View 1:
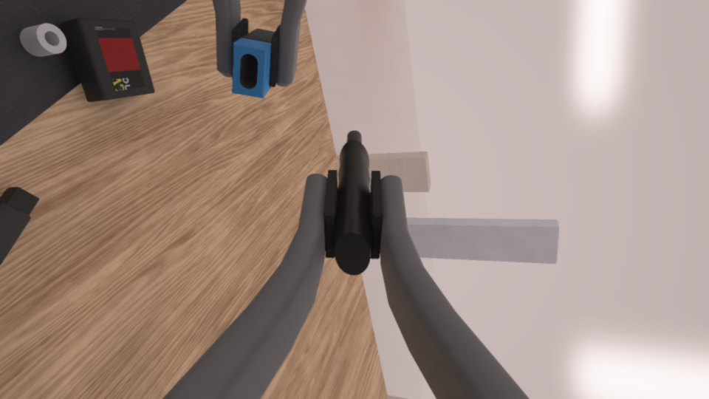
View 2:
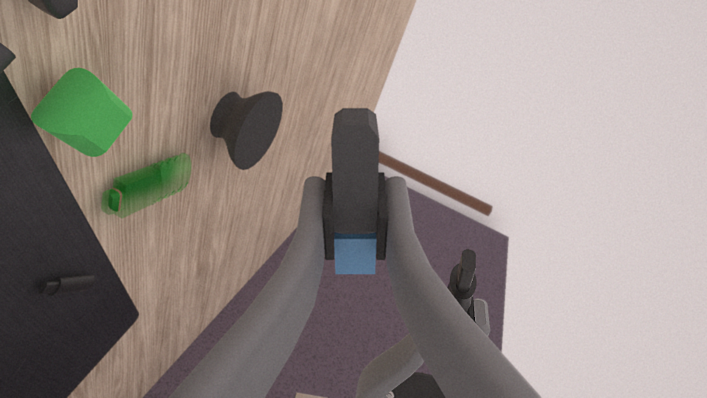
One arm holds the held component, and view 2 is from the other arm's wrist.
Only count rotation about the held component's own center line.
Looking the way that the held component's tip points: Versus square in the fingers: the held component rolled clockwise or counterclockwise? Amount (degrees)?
4 degrees counterclockwise
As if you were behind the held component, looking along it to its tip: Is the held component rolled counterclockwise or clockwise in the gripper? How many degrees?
4 degrees counterclockwise
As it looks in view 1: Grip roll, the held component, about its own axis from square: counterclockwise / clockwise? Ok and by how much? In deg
4 degrees counterclockwise
